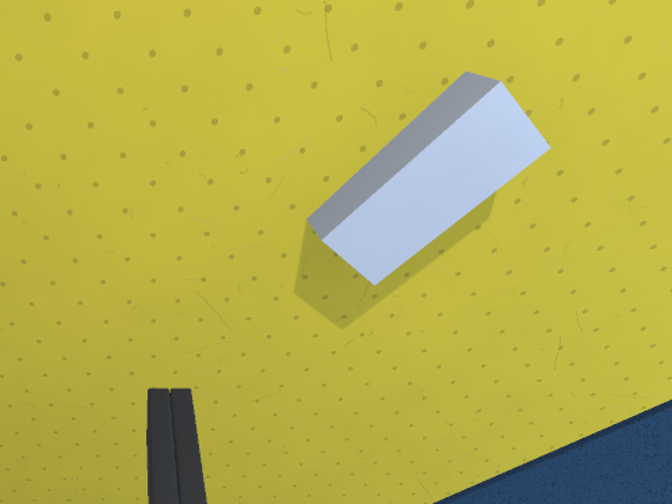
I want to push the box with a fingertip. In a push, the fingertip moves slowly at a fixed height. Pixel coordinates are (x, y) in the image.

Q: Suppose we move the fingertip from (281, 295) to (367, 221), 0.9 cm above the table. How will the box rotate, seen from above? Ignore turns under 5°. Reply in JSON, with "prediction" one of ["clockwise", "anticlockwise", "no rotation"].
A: {"prediction": "no rotation"}
